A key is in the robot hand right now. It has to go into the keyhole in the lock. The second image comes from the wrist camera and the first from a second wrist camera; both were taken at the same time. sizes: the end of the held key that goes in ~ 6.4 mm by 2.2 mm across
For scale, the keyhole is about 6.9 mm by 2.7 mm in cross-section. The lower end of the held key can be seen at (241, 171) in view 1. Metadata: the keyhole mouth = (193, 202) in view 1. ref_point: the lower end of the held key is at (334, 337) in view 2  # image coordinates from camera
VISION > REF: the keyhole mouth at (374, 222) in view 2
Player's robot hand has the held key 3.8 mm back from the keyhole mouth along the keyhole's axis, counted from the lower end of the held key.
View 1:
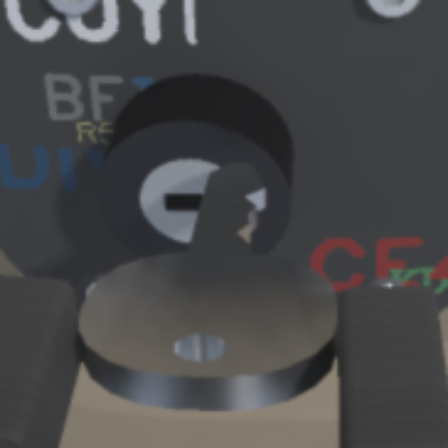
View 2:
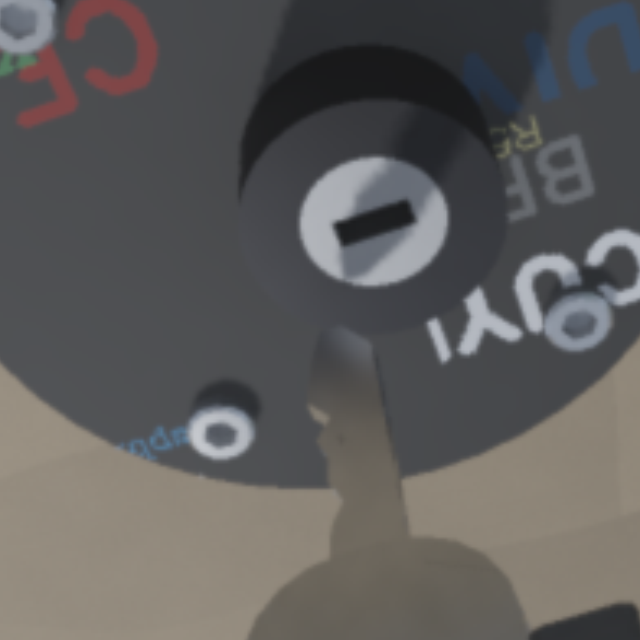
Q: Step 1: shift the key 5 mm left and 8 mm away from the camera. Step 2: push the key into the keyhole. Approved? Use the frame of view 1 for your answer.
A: Not yet. Tilt the key's tail end 2 degrees right and 11 degrees away from the camera, pivoting on its tip. Then make that move, and guide it straight in.
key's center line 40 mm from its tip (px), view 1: (201, 368)
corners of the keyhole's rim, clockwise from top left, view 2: (330, 222), (408, 197), (417, 223), (340, 248)
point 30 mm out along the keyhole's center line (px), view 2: (404, 454)
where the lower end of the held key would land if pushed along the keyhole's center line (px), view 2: (332, 311)
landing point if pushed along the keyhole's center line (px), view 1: (243, 152)

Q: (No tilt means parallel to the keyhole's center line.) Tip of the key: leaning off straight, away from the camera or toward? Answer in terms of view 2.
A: Toward

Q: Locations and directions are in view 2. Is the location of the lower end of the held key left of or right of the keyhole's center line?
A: left

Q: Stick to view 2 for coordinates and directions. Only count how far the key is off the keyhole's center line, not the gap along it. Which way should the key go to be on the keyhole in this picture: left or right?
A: right
